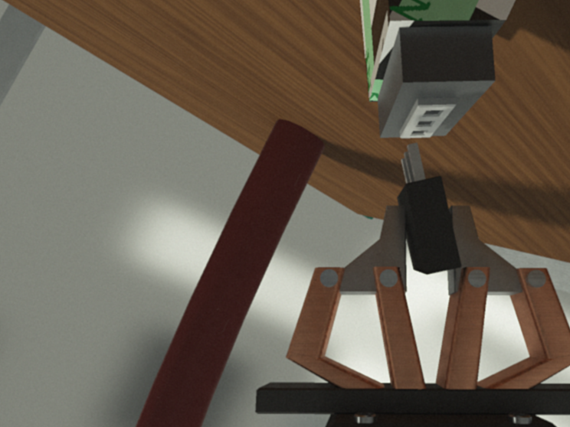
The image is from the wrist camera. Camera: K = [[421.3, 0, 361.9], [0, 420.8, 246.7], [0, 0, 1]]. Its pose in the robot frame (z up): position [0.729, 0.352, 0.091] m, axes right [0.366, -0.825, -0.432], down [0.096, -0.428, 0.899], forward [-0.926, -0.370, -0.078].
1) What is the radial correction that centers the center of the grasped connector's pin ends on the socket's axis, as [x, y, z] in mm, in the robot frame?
[1.2, -4.5, -2.6]
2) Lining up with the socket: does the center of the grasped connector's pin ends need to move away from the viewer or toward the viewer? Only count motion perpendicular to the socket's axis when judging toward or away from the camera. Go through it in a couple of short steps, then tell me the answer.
Leading end at (408,152), socket at (425,124)
Gap along the axis ≈ 7.7 mm
Pushed straight in, it lands at (406,124)
Its miss has a component of 1.7 px toward the viewer
Scale that way ≈ 1.17 px/mm
Offset = 1.7 / 1.17 = 1.5 mm
So: Away
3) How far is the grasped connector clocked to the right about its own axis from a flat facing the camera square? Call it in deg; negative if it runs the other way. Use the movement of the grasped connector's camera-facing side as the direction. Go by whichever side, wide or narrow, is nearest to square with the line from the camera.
9
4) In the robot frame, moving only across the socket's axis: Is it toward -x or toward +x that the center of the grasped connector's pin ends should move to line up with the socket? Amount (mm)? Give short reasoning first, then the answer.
Move to the right ≈ 5.1 mm, along [0.49, -0.73, -0.47]
Move away from the viewer ≈ 1.5 mm, along [-0.86, -0.50, -0.11]
x: 5.1 × 0.49 + 1.5 × -0.86 = 1.2 mm
So: +x, 1.2 mm
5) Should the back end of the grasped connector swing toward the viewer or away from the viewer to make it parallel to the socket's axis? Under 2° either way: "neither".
Toward
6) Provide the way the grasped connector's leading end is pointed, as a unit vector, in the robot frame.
[-0.18, 0.59, -0.78]
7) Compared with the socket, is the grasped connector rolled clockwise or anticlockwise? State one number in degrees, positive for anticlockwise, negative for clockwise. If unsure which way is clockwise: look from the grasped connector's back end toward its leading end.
5
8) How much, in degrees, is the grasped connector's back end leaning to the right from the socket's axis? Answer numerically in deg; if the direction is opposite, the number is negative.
9
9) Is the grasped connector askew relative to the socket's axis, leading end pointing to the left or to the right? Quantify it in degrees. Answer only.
Left, 9°
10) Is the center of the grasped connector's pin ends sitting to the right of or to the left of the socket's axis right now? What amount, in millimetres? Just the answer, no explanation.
Left, 5.1 mm
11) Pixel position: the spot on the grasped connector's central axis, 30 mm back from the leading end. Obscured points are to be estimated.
(432,259)
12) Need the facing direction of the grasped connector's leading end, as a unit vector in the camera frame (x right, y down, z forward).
[-0.22, -0.98, 0.01]
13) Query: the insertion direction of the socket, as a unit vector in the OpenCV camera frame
[-0.06, -1.00, 0.04]
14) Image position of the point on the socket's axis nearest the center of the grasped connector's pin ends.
(427,151)
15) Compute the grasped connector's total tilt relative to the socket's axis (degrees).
9°
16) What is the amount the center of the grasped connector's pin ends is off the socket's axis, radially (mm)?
5.3 mm
